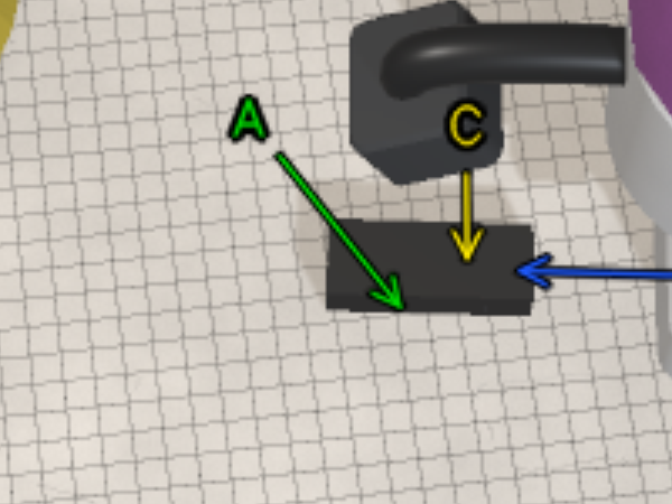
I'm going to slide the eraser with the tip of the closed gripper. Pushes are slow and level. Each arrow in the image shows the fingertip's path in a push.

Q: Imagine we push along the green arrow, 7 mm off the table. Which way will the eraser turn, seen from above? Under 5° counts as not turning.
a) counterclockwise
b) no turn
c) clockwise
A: a
